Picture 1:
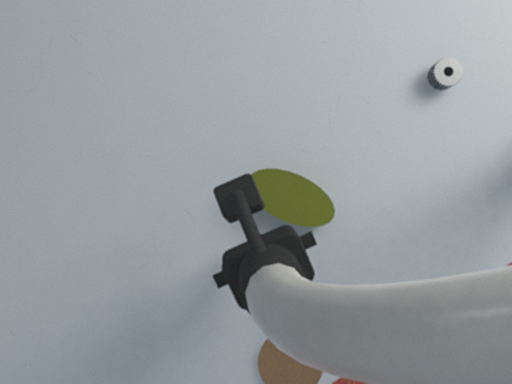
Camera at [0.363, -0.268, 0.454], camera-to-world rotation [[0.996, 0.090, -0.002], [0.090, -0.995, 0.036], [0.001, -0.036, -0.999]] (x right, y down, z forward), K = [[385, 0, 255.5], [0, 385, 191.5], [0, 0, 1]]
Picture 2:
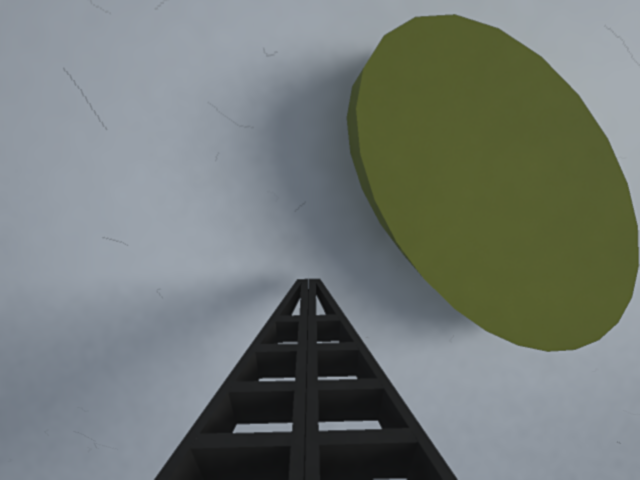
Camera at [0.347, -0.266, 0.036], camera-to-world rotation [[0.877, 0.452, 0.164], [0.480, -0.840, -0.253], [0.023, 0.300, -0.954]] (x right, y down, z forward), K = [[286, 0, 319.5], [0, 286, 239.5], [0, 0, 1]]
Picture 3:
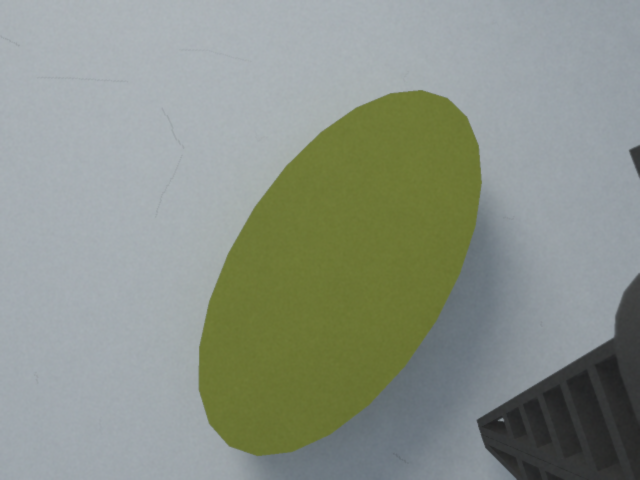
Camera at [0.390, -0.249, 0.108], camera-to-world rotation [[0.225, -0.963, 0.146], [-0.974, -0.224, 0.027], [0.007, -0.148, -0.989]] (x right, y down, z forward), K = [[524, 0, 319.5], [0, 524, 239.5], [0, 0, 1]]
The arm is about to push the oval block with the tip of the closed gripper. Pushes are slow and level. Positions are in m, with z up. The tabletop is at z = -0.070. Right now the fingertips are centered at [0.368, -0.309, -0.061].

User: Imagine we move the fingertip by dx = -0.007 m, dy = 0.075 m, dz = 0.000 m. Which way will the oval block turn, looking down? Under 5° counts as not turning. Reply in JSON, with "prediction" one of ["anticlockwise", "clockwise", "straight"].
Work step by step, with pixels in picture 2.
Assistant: The push goes from [308, 284] to [406, 76].
In picture 2, it goes mostly up.
The center of mass is at [487, 206]. Projected to the push's height, it's at [483, 205].
The push's line passes left of the center of mass.
Pushing up, left of the center of mass, turns it clockwise.
Answer: {"prediction": "clockwise"}
